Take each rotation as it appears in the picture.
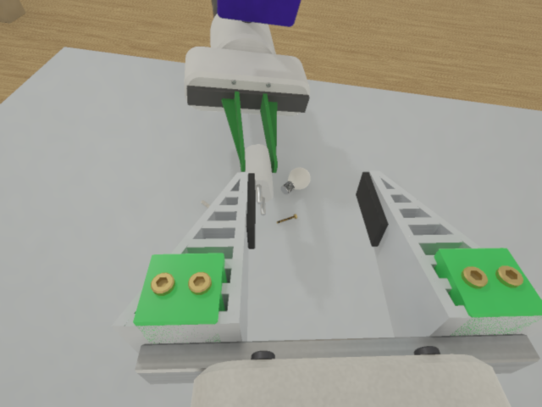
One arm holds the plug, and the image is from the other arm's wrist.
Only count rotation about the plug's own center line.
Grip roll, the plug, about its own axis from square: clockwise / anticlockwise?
anticlockwise

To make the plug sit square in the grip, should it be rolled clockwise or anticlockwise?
clockwise
